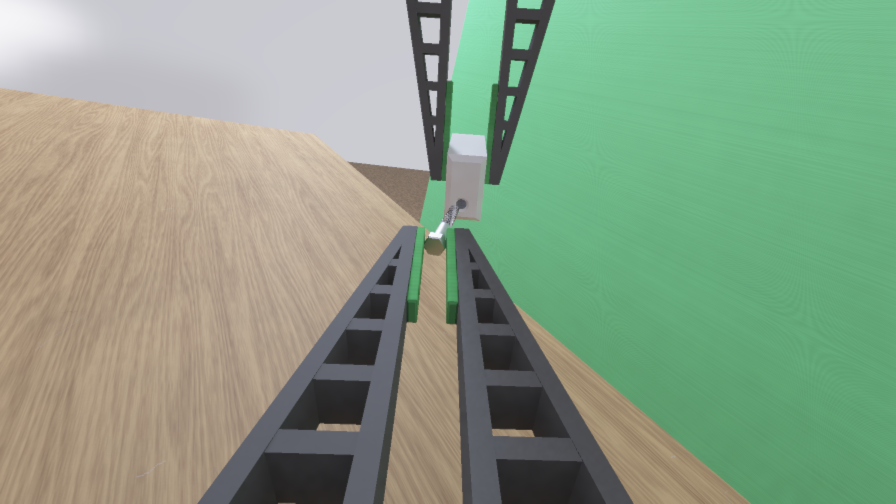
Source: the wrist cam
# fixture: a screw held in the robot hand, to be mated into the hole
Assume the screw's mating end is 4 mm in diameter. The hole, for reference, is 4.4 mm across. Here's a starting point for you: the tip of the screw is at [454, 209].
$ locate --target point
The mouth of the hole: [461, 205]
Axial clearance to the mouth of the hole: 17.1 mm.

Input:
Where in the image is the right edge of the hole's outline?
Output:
[466, 205]
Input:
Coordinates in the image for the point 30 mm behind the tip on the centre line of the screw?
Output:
[434, 245]
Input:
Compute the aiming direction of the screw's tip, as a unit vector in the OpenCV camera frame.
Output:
[0.21, -0.45, 0.87]
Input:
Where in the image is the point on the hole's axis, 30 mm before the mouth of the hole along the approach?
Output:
[458, 236]
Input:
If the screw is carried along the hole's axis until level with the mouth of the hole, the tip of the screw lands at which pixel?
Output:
[456, 194]
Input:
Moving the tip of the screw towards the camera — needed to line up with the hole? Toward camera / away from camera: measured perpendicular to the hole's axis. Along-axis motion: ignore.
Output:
No
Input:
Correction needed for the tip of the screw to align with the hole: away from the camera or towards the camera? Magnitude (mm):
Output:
Away, 4.4 mm
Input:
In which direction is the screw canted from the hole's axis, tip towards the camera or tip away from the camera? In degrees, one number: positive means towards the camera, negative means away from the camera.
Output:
0
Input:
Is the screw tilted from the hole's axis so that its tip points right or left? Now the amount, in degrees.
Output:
Right, 9°
